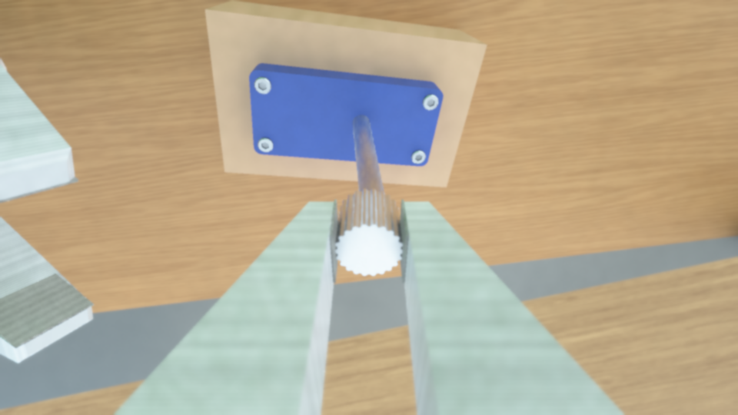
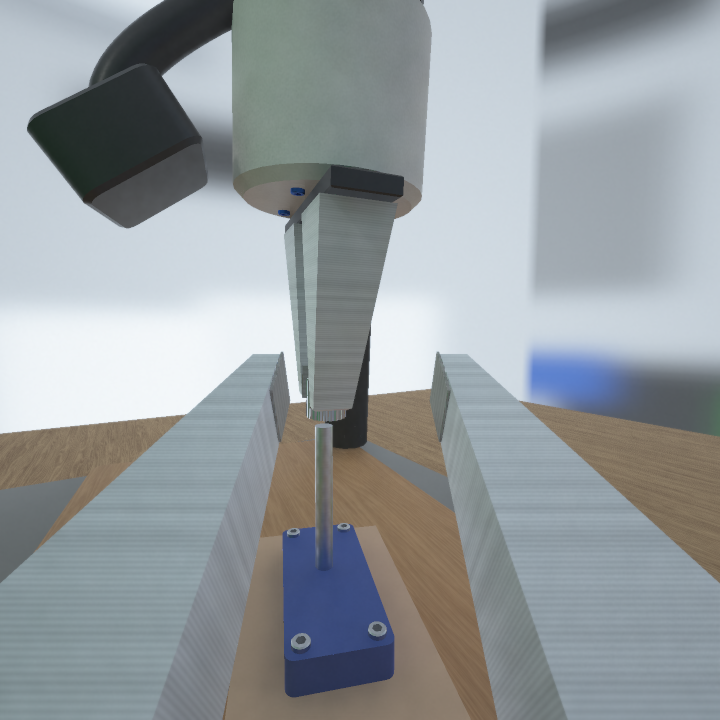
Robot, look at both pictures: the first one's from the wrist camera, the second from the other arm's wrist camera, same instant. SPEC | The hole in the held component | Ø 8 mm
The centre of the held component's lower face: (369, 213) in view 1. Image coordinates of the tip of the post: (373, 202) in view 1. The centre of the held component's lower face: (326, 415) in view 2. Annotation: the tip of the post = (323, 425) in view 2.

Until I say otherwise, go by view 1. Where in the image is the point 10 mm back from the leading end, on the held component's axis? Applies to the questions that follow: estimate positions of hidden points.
(369, 236)
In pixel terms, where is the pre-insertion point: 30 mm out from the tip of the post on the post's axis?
(384, 276)
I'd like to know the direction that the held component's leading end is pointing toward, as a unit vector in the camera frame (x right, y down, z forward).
[0.00, -0.58, 0.82]
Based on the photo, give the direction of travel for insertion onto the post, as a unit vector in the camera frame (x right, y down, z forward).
[-0.07, -0.57, 0.82]
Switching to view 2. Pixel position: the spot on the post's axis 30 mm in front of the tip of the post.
(323, 356)
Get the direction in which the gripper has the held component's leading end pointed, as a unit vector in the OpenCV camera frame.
[-0.04, 0.99, 0.14]
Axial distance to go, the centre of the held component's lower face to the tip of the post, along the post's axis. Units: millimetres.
4.7 mm
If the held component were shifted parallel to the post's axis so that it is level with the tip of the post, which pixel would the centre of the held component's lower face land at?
(326, 426)
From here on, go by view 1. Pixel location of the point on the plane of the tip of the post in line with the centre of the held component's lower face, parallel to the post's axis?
(367, 204)
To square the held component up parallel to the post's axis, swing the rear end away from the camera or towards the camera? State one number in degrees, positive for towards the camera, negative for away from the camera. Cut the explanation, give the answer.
0
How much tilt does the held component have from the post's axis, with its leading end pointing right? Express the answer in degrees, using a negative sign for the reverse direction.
4
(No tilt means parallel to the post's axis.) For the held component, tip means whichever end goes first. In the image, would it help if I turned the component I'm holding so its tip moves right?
No
